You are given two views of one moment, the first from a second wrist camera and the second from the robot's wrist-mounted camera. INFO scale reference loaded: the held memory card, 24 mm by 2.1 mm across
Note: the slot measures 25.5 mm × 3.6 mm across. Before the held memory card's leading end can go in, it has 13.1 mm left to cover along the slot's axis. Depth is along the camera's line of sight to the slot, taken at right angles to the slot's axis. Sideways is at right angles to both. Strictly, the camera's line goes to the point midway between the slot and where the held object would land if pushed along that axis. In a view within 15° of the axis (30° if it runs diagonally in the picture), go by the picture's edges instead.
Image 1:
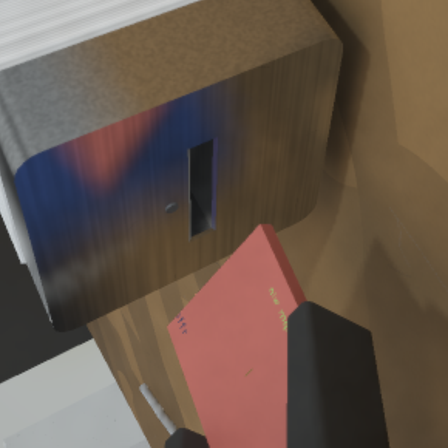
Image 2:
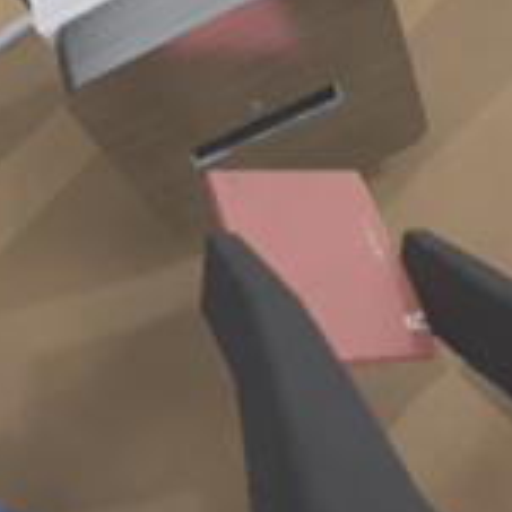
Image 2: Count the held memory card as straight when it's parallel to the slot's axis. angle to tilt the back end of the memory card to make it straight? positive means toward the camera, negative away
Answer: -6.6°
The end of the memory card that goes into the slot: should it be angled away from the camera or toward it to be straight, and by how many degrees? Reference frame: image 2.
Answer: Toward the camera, 6.6°
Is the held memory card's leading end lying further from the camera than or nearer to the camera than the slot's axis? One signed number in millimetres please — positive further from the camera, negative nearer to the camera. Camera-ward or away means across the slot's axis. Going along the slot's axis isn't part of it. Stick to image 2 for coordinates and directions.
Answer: -4
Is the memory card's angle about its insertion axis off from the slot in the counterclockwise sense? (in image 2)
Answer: No.
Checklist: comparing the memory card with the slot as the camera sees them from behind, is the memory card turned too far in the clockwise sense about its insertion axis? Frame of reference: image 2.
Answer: Yes
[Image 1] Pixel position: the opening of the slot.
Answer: (202, 192)
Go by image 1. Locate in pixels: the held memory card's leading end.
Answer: (217, 276)
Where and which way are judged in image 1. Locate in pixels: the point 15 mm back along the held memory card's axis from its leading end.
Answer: (256, 373)
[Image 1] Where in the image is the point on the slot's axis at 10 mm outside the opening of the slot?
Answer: (233, 246)
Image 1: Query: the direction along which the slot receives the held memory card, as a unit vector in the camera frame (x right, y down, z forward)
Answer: [-0.51, -0.67, 0.54]
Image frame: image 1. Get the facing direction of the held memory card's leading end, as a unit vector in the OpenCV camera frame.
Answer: [-0.41, -0.68, 0.61]
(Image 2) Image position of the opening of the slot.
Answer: (265, 125)
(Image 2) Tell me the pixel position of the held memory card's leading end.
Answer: (284, 175)
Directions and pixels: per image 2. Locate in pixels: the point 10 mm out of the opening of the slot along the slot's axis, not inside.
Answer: (284, 174)
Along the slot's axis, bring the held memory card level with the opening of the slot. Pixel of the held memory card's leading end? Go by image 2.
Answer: (258, 110)
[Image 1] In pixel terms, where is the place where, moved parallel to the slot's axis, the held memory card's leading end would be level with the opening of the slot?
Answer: (177, 203)
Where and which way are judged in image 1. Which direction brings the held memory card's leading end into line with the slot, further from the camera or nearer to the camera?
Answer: Further
